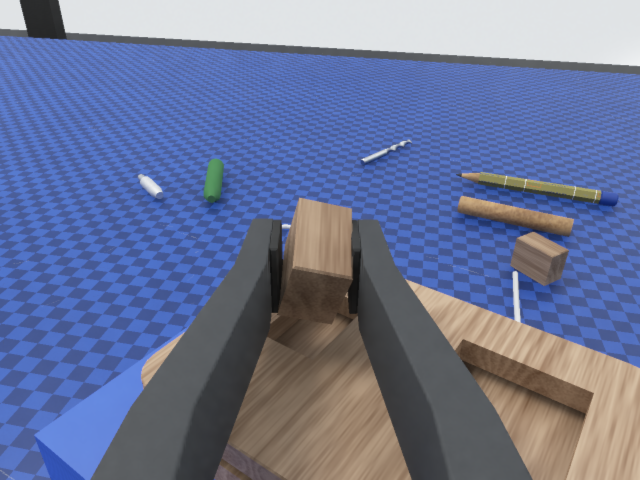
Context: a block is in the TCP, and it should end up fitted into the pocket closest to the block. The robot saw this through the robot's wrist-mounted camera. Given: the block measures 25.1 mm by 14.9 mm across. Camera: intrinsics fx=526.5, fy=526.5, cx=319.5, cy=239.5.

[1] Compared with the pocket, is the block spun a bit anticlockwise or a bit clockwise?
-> anticlockwise
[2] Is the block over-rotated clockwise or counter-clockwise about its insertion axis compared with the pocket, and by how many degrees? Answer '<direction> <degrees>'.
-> counter-clockwise 34.9
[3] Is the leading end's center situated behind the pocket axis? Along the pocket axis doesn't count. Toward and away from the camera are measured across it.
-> yes
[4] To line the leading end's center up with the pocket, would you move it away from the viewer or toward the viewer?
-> toward
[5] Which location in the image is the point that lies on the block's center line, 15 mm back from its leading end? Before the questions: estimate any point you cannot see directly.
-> (319, 249)
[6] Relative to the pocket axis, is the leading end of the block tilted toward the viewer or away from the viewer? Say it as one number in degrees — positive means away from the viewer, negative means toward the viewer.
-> 16.4
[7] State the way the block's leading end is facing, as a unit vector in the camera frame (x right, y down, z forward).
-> [-0.24, 0.66, 0.71]
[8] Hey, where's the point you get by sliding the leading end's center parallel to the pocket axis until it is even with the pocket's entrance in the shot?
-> (306, 314)
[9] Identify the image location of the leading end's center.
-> (306, 284)
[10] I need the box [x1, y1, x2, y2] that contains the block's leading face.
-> [278, 248, 331, 323]
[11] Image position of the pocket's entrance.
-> (315, 318)
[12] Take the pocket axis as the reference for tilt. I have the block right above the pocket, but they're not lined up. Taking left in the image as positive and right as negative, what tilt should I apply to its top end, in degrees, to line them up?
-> 13.0°
